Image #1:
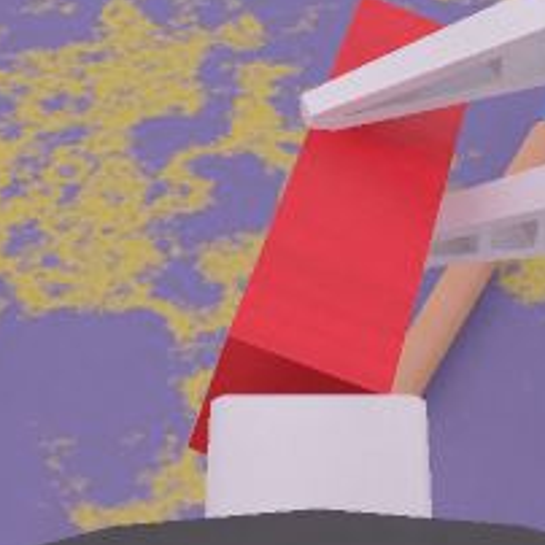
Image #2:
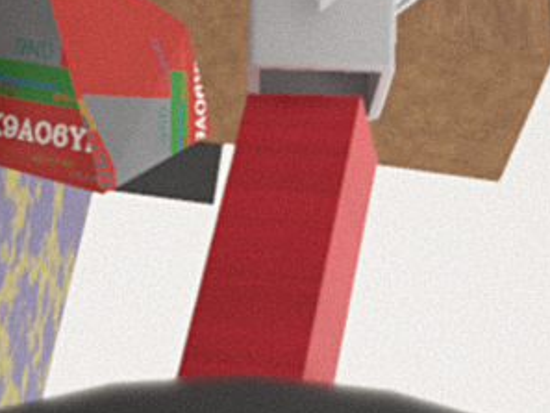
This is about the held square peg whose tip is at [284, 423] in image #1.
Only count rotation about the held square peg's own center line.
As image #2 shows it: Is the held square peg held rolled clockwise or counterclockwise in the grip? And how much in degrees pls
counterclockwise, 15°
